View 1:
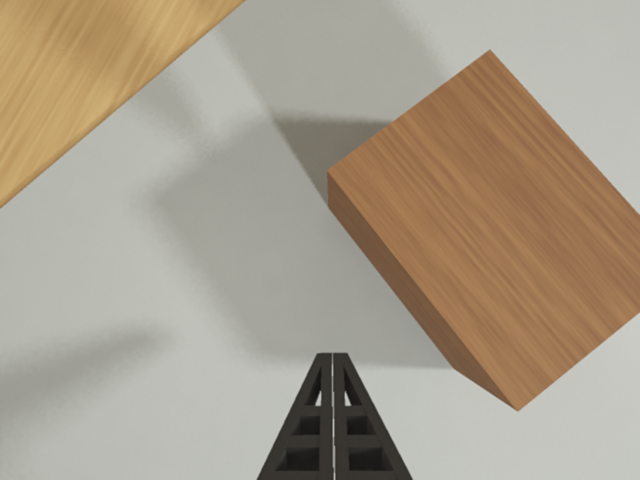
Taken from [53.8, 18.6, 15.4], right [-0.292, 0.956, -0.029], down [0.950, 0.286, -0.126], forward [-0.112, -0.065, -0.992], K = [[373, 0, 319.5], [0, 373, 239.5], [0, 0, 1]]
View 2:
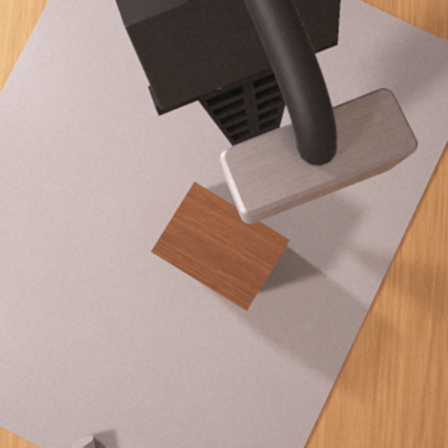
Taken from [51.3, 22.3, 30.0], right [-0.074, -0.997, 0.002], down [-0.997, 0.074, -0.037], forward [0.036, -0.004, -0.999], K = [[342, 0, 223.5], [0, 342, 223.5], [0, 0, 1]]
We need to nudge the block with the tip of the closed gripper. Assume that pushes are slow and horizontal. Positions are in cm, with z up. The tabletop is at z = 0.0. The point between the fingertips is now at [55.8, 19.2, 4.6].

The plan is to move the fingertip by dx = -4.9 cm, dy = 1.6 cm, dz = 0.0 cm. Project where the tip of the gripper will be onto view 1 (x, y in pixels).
[432, 215]

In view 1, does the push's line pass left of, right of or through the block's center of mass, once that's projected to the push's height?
Left of it

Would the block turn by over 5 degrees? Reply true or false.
true

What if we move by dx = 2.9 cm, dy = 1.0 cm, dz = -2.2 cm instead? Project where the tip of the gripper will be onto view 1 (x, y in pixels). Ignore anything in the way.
[334, 446]

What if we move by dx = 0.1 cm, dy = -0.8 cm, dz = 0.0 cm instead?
[302, 358]

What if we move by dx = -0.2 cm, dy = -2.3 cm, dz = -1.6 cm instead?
[267, 326]

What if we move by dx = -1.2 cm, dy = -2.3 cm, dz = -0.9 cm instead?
[272, 297]

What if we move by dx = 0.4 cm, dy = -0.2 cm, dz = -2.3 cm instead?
[324, 359]

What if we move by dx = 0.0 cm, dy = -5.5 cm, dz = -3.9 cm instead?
[199, 300]
